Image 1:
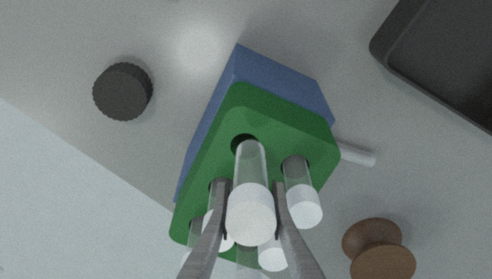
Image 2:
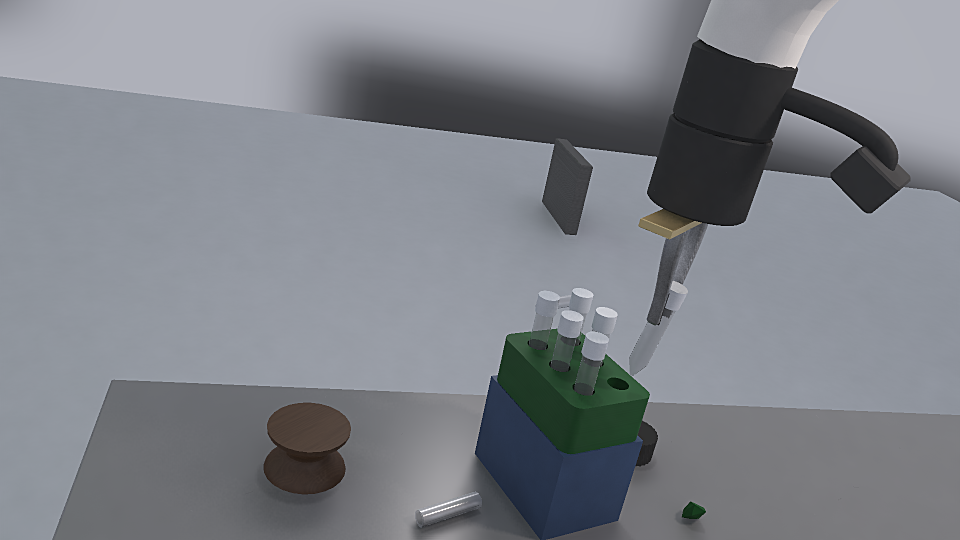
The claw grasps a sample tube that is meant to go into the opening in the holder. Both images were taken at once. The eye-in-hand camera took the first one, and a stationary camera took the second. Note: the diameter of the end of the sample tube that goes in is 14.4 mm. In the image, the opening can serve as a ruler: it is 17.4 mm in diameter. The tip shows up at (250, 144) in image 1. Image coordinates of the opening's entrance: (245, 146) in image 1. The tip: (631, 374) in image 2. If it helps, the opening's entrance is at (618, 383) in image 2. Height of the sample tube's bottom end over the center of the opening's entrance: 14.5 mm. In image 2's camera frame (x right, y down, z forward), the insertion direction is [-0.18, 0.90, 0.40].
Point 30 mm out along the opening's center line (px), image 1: (244, 175)
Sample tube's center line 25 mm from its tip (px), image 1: (250, 162)
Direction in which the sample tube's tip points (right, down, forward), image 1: [0.00, -0.32, 0.95]
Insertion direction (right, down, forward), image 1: [-0.01, -0.47, 0.88]
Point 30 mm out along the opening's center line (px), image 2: (627, 350)
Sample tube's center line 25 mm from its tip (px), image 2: (644, 348)
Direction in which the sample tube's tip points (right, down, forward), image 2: [-0.31, 0.83, 0.47]
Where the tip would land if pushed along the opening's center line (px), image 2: (626, 390)
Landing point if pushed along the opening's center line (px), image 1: (250, 132)
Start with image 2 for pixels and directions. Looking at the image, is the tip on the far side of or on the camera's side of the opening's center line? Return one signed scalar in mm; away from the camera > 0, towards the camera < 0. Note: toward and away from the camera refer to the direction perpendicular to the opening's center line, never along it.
-6
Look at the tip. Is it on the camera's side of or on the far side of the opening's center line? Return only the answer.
Camera's side
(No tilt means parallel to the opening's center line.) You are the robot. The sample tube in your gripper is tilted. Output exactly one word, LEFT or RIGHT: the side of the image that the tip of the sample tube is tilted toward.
LEFT
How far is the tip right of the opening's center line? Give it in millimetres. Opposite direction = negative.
+8
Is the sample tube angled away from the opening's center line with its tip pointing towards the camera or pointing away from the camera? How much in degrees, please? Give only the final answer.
3 degrees away
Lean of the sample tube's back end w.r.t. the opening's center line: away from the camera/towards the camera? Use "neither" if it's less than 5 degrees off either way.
neither
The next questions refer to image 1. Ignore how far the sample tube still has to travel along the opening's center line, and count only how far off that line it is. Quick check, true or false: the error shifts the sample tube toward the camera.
True
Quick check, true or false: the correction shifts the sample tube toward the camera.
False
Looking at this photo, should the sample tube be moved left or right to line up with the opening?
It should be moved left.
